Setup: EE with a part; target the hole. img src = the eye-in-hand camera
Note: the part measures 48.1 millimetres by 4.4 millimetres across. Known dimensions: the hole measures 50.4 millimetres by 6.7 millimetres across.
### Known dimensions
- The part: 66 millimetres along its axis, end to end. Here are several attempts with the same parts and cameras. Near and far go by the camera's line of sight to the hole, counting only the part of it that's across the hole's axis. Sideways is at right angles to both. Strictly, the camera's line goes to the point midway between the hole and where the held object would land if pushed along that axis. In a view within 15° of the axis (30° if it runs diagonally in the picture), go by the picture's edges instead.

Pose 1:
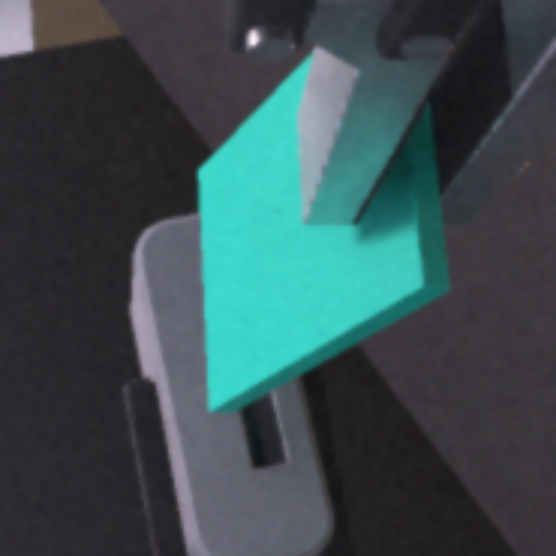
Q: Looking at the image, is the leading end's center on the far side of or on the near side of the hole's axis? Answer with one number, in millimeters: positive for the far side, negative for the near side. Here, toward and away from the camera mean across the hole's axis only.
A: 2.9
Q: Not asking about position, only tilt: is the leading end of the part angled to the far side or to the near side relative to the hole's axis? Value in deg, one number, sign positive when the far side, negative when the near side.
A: -10
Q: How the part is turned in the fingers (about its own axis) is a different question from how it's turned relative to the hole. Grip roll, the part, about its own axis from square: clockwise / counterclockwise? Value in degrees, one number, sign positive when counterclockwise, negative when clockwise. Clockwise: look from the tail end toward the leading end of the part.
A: 1
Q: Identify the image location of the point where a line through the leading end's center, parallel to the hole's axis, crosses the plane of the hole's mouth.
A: (206, 316)
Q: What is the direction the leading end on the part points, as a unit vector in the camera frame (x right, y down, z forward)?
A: [-0.34, 0.28, 0.90]

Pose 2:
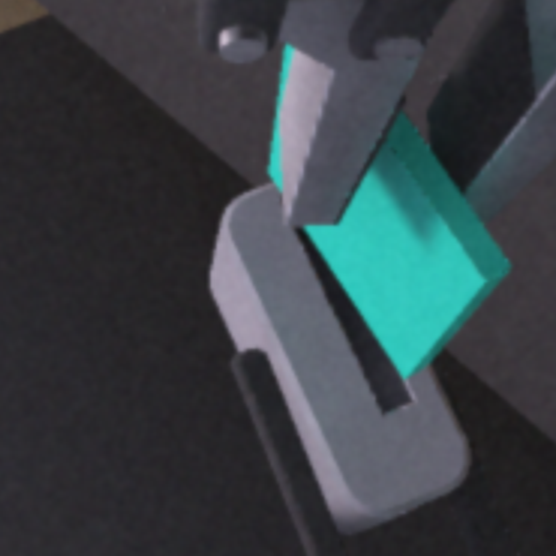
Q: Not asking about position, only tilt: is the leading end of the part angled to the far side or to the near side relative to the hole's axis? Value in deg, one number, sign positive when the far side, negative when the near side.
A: 3
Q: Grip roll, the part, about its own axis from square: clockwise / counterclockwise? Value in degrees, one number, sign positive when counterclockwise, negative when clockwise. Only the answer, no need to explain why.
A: 29
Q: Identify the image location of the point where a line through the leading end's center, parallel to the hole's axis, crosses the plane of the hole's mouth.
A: (328, 297)
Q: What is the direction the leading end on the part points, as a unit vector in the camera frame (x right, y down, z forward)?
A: [0.10, 0.20, 0.98]

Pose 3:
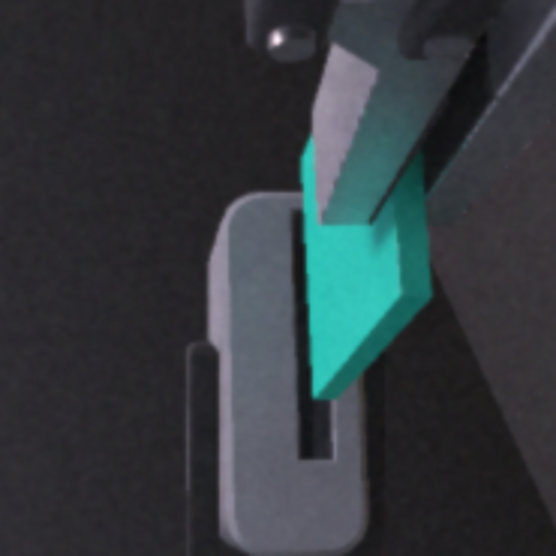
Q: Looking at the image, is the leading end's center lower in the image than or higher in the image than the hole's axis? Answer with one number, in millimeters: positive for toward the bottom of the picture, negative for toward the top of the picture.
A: -9.1
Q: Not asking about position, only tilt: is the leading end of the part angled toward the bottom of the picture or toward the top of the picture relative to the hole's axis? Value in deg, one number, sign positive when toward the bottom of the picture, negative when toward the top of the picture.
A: 7
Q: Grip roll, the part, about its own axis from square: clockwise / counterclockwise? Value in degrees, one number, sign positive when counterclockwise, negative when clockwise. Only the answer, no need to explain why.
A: 0
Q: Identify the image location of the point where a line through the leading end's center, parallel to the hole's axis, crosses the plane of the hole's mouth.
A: (309, 288)
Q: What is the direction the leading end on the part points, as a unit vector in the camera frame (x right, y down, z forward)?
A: [0.01, 0.23, 0.97]
